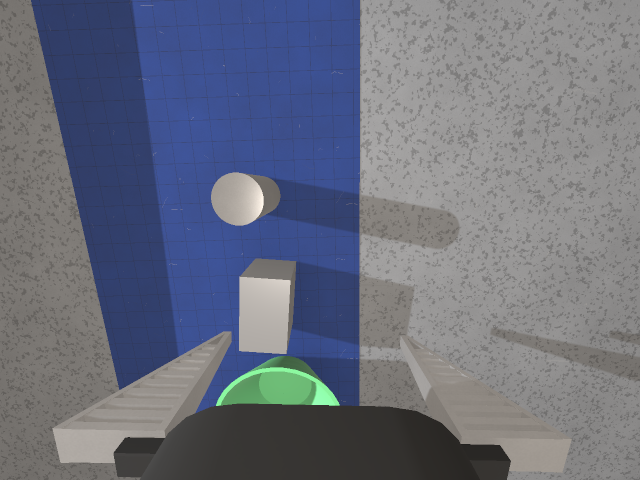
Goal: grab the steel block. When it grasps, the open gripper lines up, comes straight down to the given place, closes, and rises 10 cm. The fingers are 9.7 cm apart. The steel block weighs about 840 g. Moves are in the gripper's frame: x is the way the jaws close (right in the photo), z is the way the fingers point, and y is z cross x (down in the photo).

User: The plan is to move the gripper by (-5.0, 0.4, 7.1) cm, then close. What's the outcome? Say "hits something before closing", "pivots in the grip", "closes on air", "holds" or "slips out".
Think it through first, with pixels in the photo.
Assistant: Open fingertips: (200, 291) and (315, 294)
Their height above the table: 2.2 cm
Way in: clear.
The fingers overlap it by 2.6 cm from their tips.
Width at the pads: 3.7 cm
Once gripped, the pads press on it head-on.
Weight: about 840 g
Center of mass: (269, 302), 0.8 cm horizontally from the middle of where it's gripped
The pads can hold that.
Answer: holds

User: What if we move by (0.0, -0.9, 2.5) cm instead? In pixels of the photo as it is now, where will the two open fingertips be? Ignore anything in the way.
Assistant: (243, 302) and (389, 306)

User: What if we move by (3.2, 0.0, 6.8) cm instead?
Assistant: (297, 290) and (413, 292)

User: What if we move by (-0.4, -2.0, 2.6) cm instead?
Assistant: (236, 285) and (384, 289)

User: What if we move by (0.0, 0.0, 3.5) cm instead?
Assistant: (248, 307) and (385, 311)

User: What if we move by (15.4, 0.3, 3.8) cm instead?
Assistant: (462, 315) and (596, 318)

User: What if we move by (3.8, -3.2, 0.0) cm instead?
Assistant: (298, 285) and (474, 290)

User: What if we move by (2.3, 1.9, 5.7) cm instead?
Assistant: (284, 317) and (404, 320)

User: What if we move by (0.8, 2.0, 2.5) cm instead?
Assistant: (256, 341) and (398, 344)
